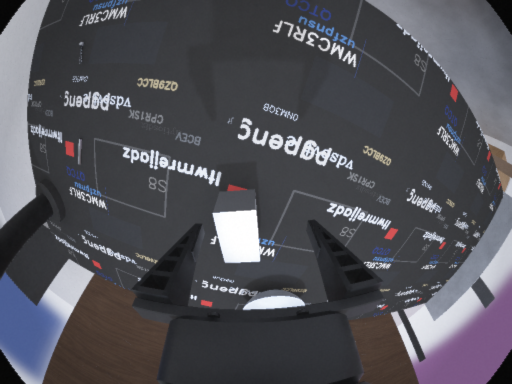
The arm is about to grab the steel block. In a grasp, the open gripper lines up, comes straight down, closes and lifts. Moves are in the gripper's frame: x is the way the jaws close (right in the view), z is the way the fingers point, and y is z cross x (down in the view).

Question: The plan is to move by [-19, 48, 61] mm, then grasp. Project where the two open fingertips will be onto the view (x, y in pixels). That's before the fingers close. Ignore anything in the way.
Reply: [206, 228] and [270, 226]

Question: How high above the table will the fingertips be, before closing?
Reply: 23 mm

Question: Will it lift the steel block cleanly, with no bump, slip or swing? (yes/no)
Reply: yes

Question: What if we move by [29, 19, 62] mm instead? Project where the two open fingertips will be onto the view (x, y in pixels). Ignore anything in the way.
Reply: [248, 204] and [316, 202]

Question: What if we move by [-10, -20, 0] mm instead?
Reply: [183, 204] and [295, 201]

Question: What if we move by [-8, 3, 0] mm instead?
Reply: [193, 231] and [294, 229]

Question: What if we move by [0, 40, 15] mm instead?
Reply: [215, 253] and [296, 250]
